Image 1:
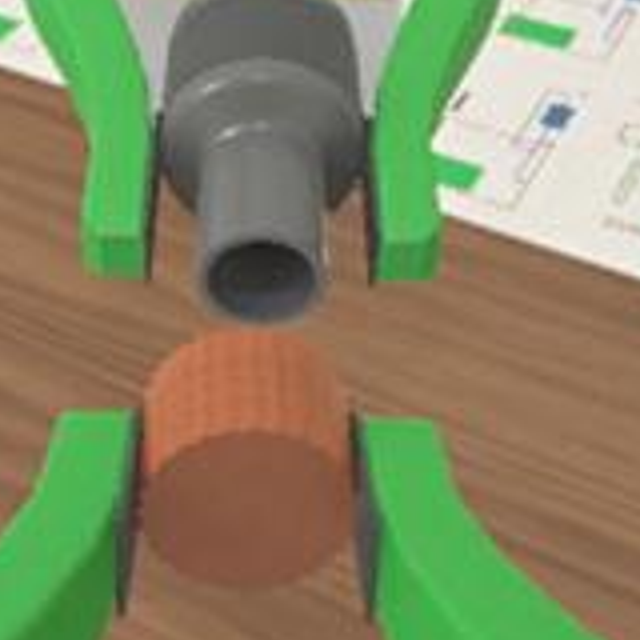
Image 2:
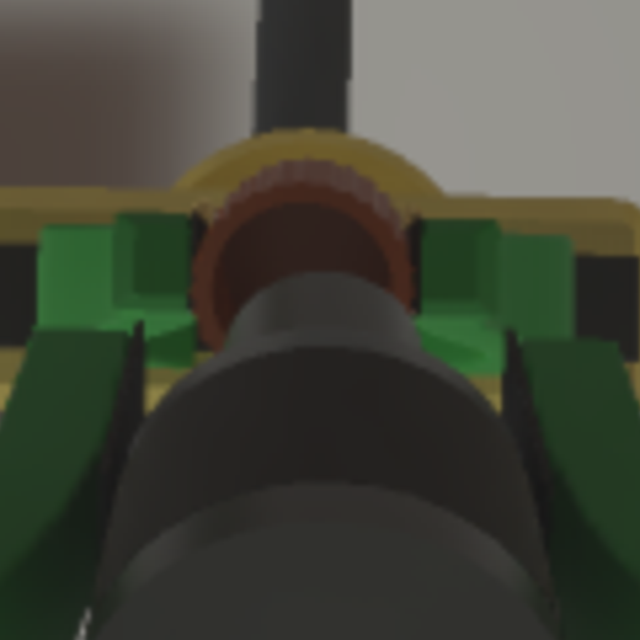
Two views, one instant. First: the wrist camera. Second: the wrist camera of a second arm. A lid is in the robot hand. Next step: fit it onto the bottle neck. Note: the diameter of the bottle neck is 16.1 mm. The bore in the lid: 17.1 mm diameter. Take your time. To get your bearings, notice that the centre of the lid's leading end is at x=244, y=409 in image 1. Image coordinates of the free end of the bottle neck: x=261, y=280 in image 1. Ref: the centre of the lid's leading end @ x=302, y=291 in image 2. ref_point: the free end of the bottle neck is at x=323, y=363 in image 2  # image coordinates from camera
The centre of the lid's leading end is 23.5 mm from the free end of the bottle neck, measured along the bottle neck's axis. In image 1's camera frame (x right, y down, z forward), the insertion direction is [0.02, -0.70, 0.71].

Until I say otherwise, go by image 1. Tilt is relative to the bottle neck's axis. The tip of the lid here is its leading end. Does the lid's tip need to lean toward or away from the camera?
It needs to lean toward the camera.
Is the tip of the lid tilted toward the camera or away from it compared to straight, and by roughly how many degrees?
Away from the camera, 11°
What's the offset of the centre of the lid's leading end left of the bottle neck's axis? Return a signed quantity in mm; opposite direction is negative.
2
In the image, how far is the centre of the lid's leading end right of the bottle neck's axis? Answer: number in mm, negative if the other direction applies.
-2
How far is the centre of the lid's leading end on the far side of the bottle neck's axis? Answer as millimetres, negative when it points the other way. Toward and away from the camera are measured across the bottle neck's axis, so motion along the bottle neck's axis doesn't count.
-4
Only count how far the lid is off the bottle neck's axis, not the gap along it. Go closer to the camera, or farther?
Farther.
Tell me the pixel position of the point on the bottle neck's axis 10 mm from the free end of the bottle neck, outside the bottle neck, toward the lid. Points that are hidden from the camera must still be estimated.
x=261, y=341
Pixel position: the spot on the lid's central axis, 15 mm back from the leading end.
x=248, y=510
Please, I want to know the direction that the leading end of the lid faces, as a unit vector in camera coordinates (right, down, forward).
[-0.02, -0.56, 0.83]
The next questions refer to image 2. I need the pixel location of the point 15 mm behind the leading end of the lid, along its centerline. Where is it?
x=308, y=259
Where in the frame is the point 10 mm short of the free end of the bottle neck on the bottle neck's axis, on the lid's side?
x=323, y=311
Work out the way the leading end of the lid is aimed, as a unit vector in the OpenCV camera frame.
[-0.04, 0.15, -0.99]
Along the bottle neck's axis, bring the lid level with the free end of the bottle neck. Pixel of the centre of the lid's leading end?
x=298, y=407
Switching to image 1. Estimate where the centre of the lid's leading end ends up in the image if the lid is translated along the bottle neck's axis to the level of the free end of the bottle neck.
x=246, y=256
